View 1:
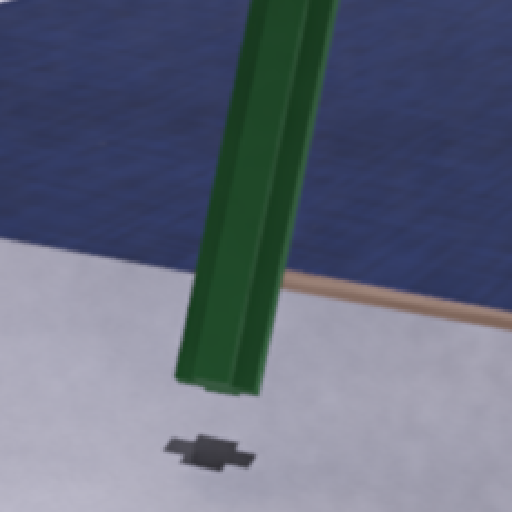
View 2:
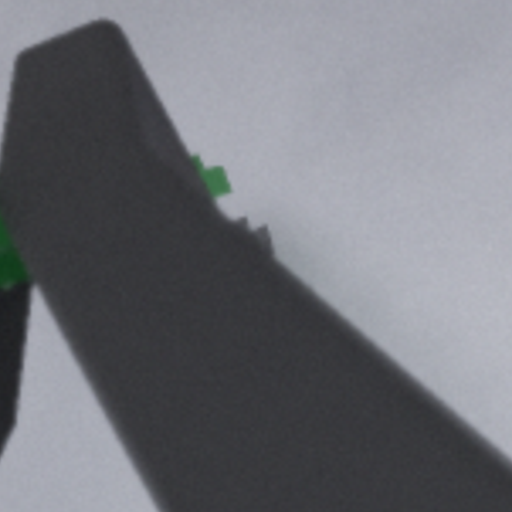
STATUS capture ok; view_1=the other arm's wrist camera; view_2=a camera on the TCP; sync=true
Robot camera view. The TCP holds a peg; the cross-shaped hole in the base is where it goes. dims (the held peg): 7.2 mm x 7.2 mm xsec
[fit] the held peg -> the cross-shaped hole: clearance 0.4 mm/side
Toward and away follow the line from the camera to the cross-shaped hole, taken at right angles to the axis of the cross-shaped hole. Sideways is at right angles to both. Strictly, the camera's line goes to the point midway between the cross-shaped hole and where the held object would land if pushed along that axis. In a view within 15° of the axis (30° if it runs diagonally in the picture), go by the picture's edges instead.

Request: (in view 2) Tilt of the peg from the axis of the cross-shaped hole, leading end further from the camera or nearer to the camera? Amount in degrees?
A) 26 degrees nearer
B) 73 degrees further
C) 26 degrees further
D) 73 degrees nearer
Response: C
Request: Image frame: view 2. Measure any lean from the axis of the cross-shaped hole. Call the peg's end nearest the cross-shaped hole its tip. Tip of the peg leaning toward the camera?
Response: No
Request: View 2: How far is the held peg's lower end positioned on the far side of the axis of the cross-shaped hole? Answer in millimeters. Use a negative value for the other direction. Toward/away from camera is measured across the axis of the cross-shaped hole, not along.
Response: +4.4
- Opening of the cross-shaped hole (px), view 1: (209, 452)
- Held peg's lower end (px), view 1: (216, 387)
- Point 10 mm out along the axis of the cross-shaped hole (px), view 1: (224, 349)
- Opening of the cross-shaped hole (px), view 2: (238, 251)
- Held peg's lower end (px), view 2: (197, 190)
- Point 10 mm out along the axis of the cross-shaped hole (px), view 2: (204, 218)
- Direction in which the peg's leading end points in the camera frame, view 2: [0.18, 0.05, 0.98]
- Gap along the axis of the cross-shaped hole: 8.0 mm
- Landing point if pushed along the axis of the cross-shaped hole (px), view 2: (224, 217)
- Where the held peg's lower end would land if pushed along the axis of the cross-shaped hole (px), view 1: (204, 471)
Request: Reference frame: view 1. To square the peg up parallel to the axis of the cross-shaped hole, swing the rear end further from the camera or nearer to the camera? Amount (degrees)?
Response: 28 degrees nearer
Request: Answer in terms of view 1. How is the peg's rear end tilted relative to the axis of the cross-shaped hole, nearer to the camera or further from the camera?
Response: Further
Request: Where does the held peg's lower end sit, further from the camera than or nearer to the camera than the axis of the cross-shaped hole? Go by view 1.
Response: Nearer
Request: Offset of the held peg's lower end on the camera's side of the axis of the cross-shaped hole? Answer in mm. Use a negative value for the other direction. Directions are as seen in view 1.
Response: +4.7
